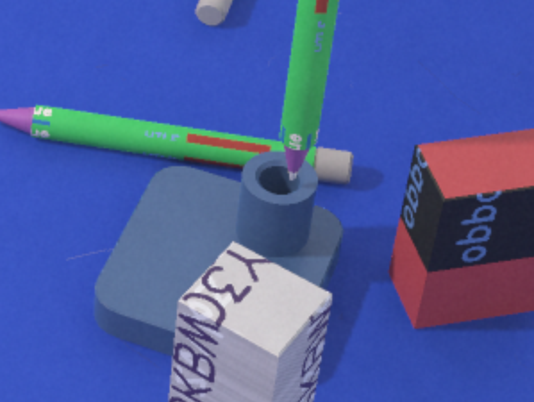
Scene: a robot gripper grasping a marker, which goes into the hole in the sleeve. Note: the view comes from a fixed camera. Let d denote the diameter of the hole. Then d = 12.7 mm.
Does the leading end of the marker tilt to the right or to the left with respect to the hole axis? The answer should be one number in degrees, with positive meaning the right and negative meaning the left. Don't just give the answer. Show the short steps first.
Leading end at (291, 179)
50 mm back along its center line: (310, 56)
If it were straight, that would be at (310, 58)
The difference has a component of 0.1 px to the left
At about 3.49 px/mm, that's 0.1 / 3.49 = 0.0 mm
Its back end leans asin(0.0 / 50) = 0° that way
=> 0
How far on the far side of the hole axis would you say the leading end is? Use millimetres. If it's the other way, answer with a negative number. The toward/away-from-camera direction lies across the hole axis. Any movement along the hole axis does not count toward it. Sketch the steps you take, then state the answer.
Leading end at (291, 179), hole at (279, 177)
Gap along the axis ≈ 3.1 mm
Pushed straight in, it lands at (290, 186)
Its miss has a component of 7.5 px nearer to the camera
Scale that way ≈ 2.27 px/mm
Offset = 7.5 / 2.27 = 3.3 mm
=> -3.3
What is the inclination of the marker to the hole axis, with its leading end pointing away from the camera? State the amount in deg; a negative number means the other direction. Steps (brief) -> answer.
If it were straight, the marker would be seen about 45° from end-on
It's seen about 46° from end-on
Its back end leans 46 - 45 = 1° further from the camera, so its leading end points nearer to the camera
=> -1
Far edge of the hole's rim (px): (282, 163)
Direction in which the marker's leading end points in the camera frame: [0.00, 0.75, 0.67]
